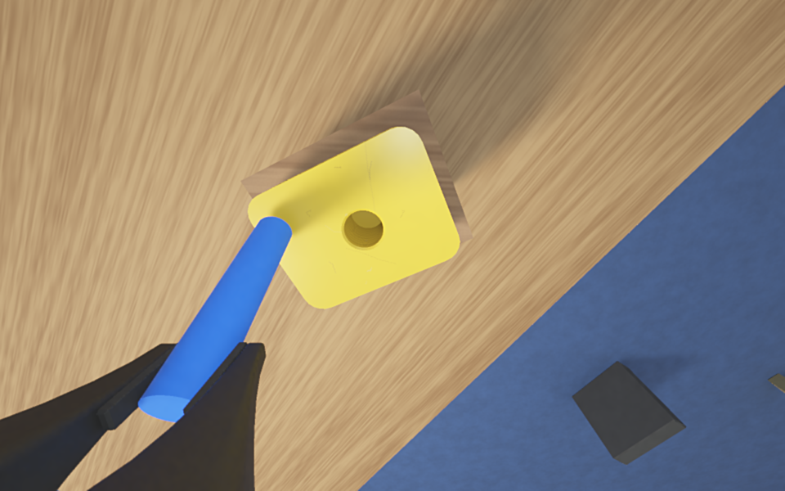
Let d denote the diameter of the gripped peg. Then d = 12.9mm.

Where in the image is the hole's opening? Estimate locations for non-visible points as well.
(363, 230)

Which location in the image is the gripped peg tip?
(274, 230)

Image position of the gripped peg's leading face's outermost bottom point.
(278, 244)

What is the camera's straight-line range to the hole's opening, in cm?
11.3 cm

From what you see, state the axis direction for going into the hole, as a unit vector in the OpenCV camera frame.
[-0.02, -0.40, 0.91]

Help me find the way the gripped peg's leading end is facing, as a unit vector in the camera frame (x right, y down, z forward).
[-0.02, -0.62, 0.79]

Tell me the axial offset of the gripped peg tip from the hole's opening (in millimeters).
4.2

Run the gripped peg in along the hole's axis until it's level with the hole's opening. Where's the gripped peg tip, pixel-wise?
(278, 227)

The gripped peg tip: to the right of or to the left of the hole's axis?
Left

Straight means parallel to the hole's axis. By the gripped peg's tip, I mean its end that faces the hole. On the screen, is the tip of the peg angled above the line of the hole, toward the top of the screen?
Yes

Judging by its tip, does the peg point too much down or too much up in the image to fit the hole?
up

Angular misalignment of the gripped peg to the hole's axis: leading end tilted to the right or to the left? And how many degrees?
0 degrees

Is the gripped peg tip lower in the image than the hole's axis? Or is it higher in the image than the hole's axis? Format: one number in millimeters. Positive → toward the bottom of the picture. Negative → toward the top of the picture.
-1.5

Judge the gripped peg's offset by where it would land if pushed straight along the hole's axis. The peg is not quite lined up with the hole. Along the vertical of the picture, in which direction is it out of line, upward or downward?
Upward
